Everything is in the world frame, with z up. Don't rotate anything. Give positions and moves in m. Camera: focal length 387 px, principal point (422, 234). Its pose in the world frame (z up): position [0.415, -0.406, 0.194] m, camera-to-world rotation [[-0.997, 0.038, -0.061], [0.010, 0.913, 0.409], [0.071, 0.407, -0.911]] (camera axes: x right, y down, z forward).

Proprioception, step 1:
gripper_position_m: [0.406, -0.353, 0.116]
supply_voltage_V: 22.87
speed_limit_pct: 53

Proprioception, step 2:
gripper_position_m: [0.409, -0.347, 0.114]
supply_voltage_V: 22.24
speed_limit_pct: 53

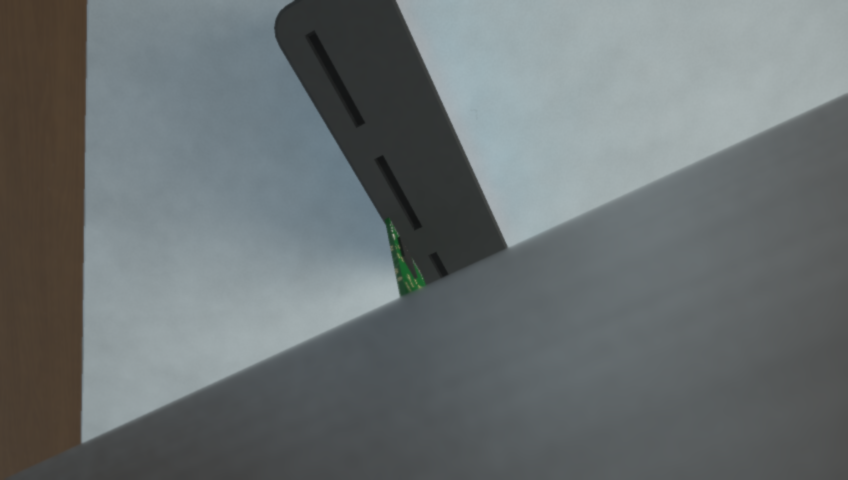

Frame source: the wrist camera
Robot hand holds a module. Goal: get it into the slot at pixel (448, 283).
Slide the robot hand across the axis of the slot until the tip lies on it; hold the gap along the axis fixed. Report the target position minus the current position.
[-0.016, 0.015, 0.000]

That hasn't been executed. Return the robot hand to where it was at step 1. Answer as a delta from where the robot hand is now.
[-0.003, -0.006, 0.002]
